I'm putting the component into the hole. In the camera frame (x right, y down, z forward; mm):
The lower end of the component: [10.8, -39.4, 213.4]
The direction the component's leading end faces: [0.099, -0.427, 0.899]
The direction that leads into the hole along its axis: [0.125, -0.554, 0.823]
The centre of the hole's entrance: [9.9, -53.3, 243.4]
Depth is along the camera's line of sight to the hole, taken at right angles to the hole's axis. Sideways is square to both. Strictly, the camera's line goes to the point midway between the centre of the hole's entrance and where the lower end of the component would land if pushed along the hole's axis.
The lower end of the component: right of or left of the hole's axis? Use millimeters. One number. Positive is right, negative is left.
4
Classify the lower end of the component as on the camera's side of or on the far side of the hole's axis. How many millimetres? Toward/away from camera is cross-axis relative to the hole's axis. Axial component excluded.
camera's side, 6 mm
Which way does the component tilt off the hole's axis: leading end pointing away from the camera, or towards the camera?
away
